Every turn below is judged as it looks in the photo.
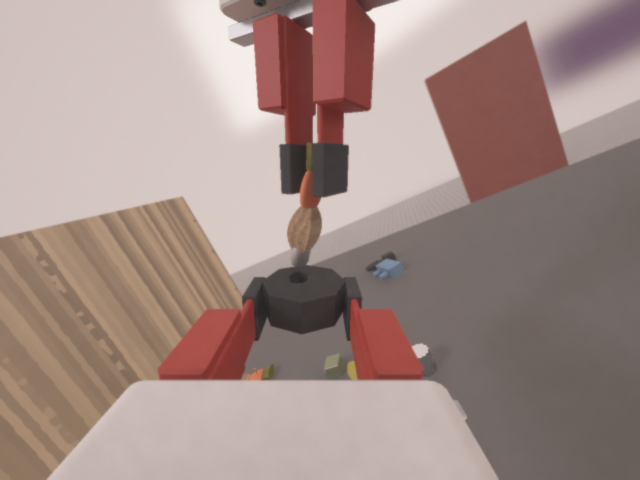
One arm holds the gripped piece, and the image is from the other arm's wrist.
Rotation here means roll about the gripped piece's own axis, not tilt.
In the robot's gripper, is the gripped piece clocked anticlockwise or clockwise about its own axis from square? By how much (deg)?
Anticlockwise, 10 deg

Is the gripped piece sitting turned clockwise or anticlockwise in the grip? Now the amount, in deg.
Anticlockwise, 10 deg
